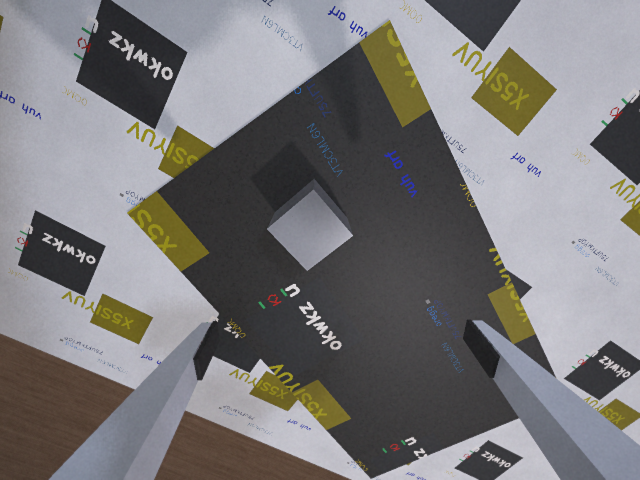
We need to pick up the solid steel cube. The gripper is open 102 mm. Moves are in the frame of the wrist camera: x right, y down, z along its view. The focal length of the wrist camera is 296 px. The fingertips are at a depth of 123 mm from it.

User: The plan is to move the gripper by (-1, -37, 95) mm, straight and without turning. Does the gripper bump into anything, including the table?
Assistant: No

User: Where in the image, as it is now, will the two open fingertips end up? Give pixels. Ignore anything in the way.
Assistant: (261, 241) and (400, 240)

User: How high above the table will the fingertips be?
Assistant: 7 mm

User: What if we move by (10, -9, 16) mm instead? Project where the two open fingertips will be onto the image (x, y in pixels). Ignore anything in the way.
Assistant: (251, 300) and (469, 299)

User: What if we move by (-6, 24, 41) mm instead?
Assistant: (233, 350) and (417, 349)

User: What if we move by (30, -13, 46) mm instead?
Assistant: (298, 283) and (476, 282)

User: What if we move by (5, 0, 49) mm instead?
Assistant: (256, 304) and (432, 303)

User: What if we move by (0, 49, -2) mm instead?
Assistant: (217, 452) and (466, 450)

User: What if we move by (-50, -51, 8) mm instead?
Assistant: (111, 208) and (343, 207)

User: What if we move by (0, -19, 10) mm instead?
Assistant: (226, 281) and (453, 280)

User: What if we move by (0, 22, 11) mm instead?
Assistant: (226, 371) and (452, 369)
